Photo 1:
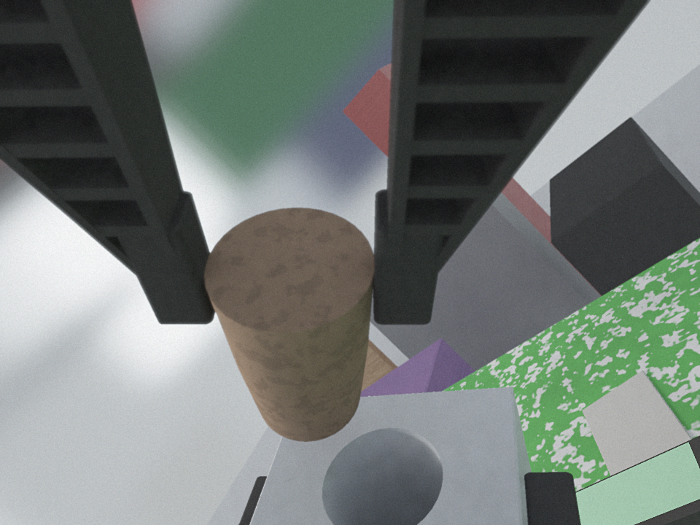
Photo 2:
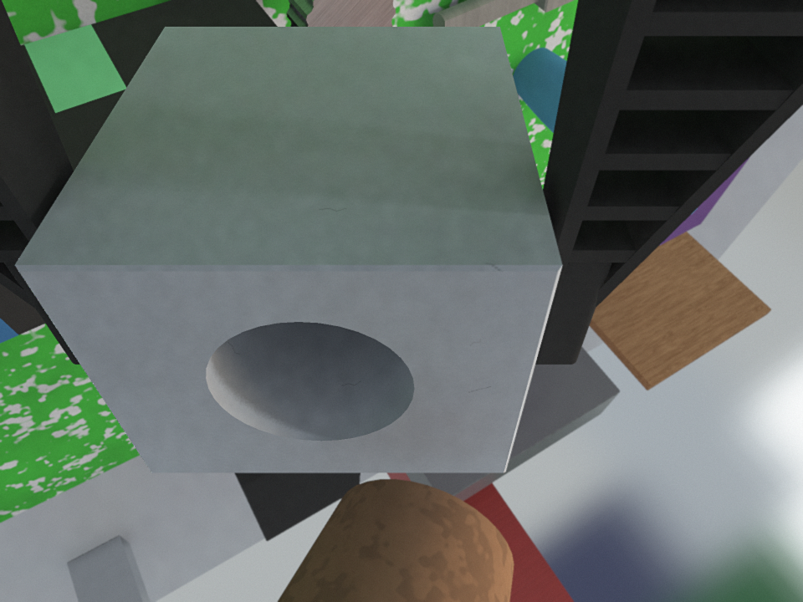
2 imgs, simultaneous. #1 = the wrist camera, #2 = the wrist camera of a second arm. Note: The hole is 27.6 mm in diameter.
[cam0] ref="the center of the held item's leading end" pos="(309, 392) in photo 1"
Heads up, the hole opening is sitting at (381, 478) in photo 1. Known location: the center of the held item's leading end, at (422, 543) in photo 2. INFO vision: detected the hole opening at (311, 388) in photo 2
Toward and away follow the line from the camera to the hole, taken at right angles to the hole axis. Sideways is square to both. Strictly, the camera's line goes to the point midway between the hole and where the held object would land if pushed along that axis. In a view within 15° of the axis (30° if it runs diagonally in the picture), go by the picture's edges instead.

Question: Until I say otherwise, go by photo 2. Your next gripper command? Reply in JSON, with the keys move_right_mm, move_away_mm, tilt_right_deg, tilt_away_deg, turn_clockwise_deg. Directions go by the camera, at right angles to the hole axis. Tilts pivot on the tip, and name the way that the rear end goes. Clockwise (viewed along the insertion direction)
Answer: {"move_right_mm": -15.4, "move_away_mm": -10.8, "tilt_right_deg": 20, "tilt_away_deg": 11, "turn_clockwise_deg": 0}
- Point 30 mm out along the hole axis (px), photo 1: (337, 383)
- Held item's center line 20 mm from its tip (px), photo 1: (301, 343)
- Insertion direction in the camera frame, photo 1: [0.31, 0.81, 0.49]
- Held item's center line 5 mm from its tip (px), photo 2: (409, 577)
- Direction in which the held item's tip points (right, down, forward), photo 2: [0.33, -0.54, 0.78]
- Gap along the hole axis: 16 mm
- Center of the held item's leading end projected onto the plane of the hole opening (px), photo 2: (419, 433)
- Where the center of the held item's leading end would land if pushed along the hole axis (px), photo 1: (331, 437)
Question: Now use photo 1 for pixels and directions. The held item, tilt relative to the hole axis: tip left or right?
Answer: Left
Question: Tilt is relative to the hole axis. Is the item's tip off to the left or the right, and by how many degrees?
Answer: The left, 10°
